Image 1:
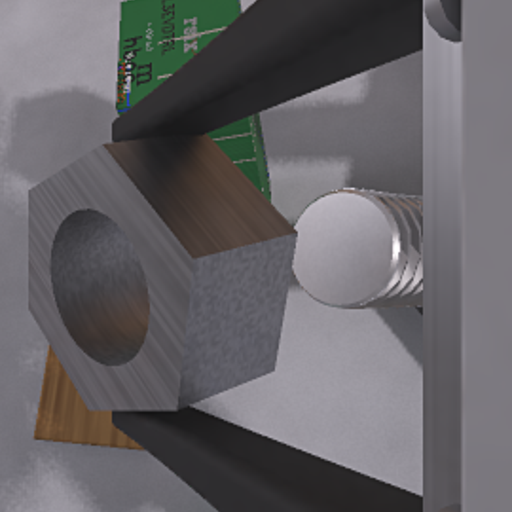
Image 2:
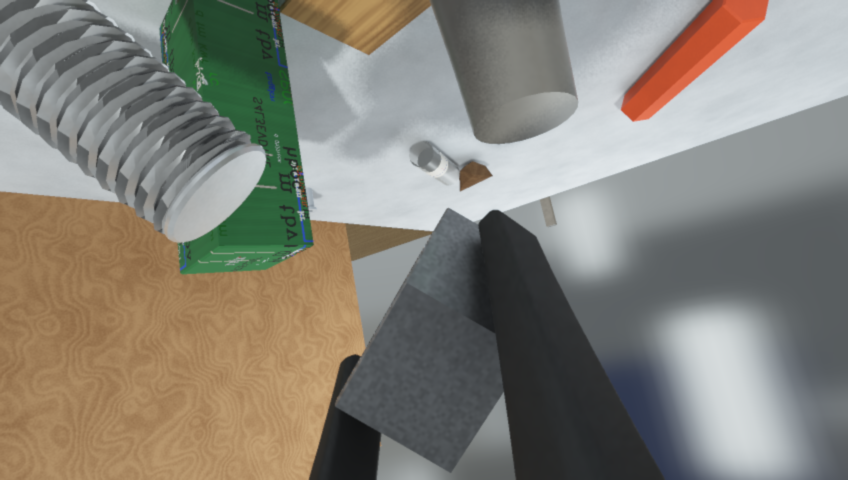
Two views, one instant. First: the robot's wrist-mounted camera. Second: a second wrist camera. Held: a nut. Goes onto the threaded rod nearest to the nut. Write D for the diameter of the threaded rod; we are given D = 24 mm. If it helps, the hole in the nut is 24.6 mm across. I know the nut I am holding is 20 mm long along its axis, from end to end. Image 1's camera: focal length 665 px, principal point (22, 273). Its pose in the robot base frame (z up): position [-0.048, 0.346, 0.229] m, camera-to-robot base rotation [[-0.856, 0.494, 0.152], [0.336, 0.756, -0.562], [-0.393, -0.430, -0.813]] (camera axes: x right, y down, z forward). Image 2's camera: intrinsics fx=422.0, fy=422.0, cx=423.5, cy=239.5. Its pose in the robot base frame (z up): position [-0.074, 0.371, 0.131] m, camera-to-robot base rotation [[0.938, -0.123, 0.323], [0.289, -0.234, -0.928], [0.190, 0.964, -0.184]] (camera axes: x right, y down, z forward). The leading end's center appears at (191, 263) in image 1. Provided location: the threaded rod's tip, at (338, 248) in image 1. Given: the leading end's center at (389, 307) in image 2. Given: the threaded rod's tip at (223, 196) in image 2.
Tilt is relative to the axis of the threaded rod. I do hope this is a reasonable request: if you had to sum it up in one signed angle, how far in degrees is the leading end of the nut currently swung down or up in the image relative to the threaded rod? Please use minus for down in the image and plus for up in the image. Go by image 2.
-9°
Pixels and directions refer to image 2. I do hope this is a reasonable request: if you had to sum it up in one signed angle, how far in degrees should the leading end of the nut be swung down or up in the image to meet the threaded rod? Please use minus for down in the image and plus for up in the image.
+9°
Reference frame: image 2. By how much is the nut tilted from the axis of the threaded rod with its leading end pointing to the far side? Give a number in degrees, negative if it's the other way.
+6
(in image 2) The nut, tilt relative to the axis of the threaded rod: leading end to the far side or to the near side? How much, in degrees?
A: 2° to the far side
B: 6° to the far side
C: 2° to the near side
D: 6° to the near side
B
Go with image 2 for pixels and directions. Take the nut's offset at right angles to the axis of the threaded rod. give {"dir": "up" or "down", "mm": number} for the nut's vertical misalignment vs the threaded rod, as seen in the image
{"dir": "up", "mm": 3.8}
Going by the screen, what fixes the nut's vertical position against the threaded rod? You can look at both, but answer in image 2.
Bring it lower
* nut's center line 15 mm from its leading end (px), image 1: (122, 281)
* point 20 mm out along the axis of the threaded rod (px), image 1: (269, 246)
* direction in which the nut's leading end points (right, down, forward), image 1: [0.85, -0.20, 0.49]
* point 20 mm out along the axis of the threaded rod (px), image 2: (308, 266)
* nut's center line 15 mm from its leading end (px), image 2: (457, 346)
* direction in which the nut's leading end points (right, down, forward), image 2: [-0.87, -0.50, 0.00]
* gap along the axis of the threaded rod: 36.7 mm
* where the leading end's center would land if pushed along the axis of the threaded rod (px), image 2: (237, 181)
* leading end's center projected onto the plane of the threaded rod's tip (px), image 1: (327, 264)
